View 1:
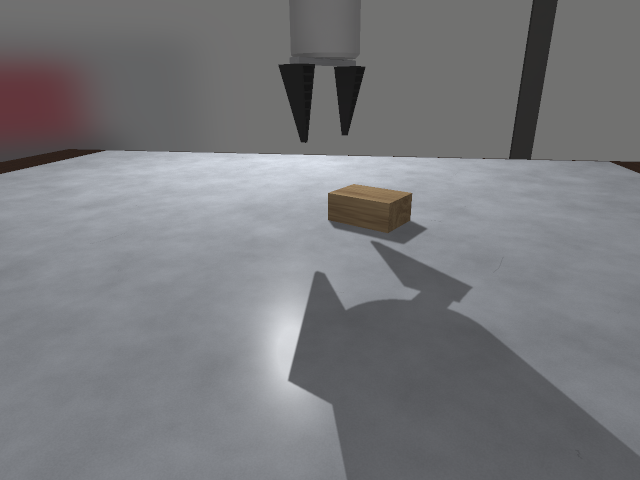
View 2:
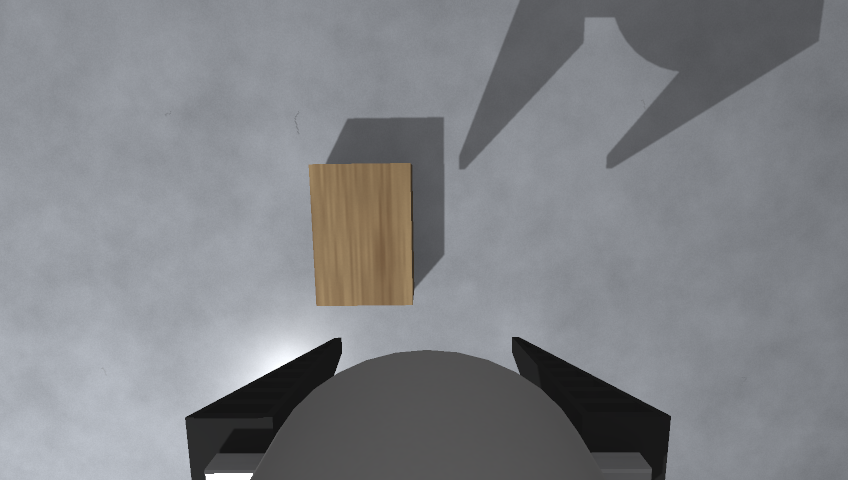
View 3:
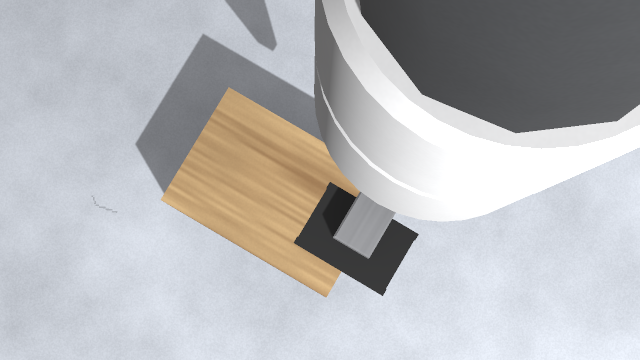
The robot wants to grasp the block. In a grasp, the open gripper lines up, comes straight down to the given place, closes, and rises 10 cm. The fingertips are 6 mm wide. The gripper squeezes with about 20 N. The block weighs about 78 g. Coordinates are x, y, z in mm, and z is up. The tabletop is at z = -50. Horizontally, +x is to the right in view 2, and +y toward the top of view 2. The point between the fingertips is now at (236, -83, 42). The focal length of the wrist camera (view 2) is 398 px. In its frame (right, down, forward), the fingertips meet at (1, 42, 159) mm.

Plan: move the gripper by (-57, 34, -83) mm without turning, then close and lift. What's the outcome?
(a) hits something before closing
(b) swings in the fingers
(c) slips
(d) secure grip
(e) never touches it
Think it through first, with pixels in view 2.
Open fingertips: (272, 233) and (387, 233)
Their height above the table: 9 mm
Way in: a finger hits the block at (383, 244).
Answer: a

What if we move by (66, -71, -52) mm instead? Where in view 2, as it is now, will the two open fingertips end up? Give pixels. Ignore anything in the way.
(483, 428) and (606, 428)

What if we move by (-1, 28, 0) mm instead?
(337, 276) and (512, 275)

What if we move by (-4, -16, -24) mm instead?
(345, 356) and (491, 355)

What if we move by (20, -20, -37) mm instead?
(398, 352) and (535, 352)
